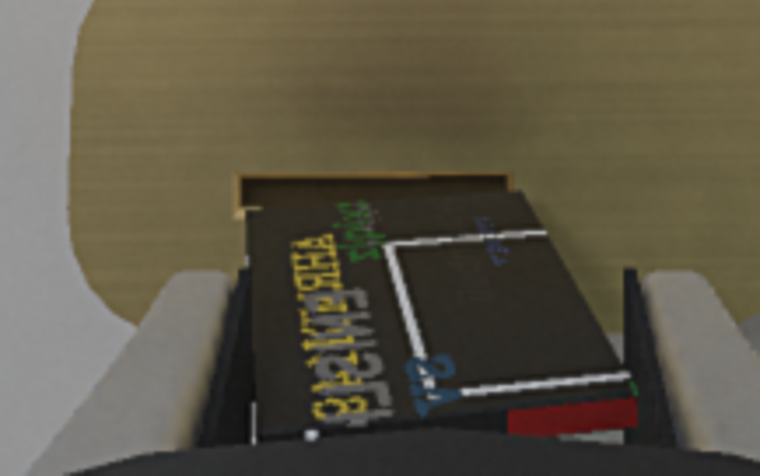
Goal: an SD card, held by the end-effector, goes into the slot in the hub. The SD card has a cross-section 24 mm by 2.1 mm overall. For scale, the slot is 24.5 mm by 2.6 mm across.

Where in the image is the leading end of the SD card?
(385, 212)
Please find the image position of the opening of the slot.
(373, 194)
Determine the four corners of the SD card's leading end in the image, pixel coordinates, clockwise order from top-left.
(245, 209), (520, 188), (521, 215), (244, 236)
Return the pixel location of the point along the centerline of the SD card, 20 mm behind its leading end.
(422, 331)
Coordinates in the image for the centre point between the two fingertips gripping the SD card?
(437, 355)
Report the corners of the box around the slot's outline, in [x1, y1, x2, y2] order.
[238, 177, 508, 211]
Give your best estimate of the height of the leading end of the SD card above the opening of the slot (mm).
6.2
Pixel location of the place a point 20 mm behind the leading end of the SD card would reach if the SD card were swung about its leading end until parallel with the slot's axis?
(373, 342)
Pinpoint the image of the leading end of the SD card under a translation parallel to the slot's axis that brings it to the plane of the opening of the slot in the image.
(388, 180)
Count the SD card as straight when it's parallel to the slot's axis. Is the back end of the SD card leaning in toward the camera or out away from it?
toward
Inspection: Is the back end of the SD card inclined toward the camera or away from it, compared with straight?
The back end is inclined 3° toward the camera.
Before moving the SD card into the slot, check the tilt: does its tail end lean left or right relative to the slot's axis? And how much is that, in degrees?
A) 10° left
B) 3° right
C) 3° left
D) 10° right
D
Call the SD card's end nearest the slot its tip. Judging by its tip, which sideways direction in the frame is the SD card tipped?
Left
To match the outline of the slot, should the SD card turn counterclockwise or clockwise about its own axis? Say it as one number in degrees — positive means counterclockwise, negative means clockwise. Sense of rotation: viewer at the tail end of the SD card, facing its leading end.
0
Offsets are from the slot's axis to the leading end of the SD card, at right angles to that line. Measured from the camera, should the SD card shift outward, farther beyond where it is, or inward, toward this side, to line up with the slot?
Outward
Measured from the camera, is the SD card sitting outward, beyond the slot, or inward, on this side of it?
Inward
